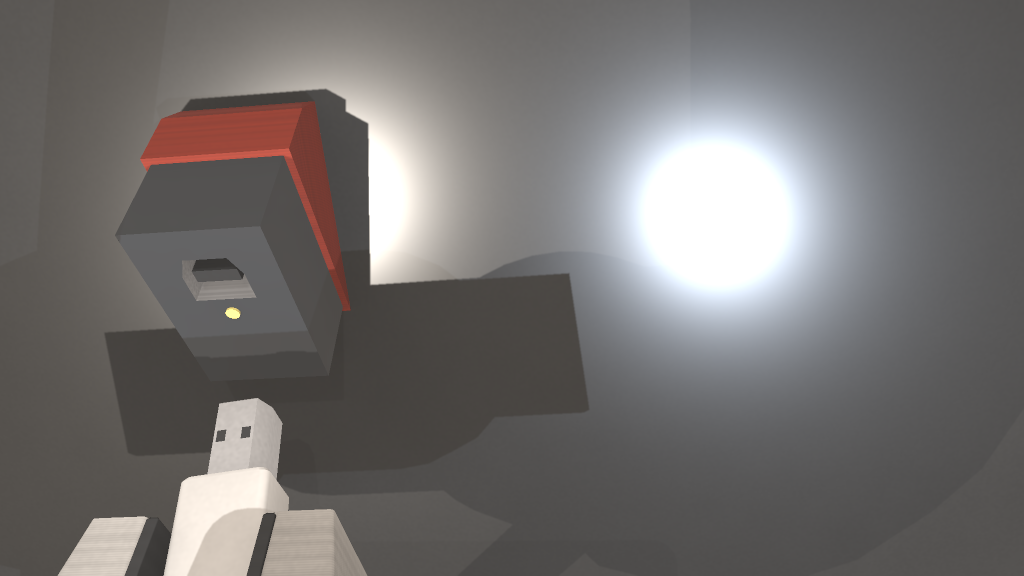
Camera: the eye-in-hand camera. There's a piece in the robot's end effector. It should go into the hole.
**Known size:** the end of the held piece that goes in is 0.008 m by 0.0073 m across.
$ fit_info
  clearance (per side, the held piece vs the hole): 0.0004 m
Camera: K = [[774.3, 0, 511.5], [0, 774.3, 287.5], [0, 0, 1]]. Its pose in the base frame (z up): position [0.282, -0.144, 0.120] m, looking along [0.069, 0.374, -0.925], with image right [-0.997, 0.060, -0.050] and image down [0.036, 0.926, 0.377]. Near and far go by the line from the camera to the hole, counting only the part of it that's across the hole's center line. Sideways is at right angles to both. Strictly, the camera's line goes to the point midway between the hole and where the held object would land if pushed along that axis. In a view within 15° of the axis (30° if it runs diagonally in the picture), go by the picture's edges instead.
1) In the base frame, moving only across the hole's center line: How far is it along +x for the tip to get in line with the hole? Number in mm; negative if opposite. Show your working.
Move right ≈ -9.6 mm, along [-0.87, 0.44, -0.22]
Move to the far side ≈ -16.5 mm, along [0.49, 0.79, -0.38]
x: -9.6 × -0.87 + -16.5 × 0.49 = 0.3 mm
Answer: 0.3
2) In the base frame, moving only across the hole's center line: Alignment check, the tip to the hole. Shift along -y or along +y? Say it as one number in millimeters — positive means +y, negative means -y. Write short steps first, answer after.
Move right ≈ -9.6 mm, along [-0.87, 0.44, -0.22]
Move to the far side ≈ -16.5 mm, along [0.49, 0.79, -0.38]
y: -9.6 × 0.44 + -16.5 × 0.79 = -17.3 mm
Answer: -17.3
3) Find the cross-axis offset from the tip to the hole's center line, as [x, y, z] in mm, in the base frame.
[0.4, -17.2, 8.3]
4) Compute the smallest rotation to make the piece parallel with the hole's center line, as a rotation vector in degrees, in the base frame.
[2, 6, -3]
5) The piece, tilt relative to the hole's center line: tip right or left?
left
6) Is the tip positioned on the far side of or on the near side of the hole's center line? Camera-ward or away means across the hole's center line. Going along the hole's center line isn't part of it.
far side
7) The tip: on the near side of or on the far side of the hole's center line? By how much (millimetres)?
16.5 mm to the far side
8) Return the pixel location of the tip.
(247, 412)
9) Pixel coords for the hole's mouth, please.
(215, 279)
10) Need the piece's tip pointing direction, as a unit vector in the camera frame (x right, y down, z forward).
[-0.10, -0.75, 0.65]
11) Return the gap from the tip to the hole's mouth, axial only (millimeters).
9.1
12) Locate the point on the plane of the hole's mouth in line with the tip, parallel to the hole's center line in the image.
(261, 362)
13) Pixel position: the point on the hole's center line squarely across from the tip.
(196, 331)
